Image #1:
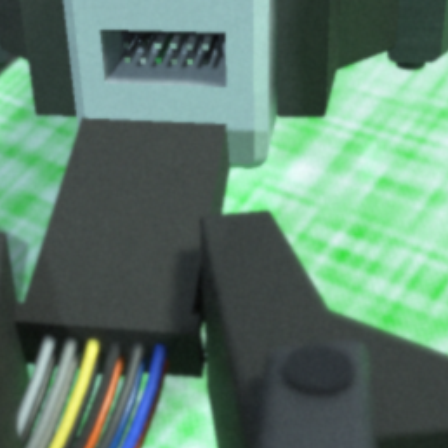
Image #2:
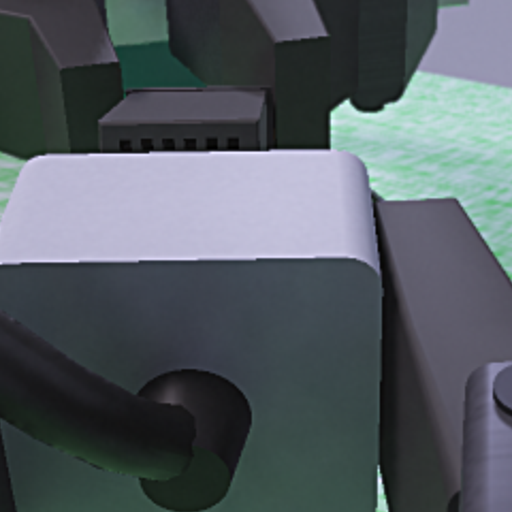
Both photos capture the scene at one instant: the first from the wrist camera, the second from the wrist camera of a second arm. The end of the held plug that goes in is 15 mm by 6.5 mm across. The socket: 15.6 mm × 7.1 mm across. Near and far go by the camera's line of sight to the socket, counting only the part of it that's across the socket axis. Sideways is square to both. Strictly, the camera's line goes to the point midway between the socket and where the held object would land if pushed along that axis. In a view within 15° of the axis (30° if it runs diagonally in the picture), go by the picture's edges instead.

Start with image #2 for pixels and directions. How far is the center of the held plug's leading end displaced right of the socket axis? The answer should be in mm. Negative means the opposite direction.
-4

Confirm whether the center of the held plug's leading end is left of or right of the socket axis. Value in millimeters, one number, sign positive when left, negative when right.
+4

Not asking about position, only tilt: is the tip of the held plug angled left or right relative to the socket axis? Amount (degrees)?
Left, 3 degrees

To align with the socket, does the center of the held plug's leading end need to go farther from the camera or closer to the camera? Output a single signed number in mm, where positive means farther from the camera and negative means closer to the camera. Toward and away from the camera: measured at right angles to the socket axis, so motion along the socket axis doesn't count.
-1

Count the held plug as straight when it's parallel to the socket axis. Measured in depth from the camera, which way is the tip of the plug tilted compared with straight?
Toward the camera

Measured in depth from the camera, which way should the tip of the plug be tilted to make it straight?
Away from the camera

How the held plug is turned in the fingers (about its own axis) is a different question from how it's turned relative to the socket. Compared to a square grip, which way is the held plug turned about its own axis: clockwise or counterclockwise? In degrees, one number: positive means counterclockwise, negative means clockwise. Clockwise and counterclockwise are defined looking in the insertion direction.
+5
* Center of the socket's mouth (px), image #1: [163, 58]
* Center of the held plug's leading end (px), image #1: [157, 141]
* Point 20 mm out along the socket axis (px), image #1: [127, 130]
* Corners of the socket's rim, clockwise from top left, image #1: [99, 29], [225, 32], [226, 87], [104, 83]
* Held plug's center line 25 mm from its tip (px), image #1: [108, 342]
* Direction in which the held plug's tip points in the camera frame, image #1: [0.14, -0.77, 0.62]
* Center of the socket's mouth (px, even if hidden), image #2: [205, 284]
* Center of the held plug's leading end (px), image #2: [179, 154]
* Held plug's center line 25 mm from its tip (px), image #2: [200, 118]
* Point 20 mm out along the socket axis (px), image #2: [217, 164]
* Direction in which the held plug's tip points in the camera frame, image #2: [0.01, 0.25, -0.97]
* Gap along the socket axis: 22 mm
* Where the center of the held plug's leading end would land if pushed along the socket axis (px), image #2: [158, 285]
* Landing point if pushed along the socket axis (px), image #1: [192, 59]

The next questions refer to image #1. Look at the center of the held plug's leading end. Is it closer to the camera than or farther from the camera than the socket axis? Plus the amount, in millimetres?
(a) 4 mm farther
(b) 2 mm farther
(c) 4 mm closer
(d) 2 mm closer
d

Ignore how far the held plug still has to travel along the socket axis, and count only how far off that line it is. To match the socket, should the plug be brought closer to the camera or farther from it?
Farther
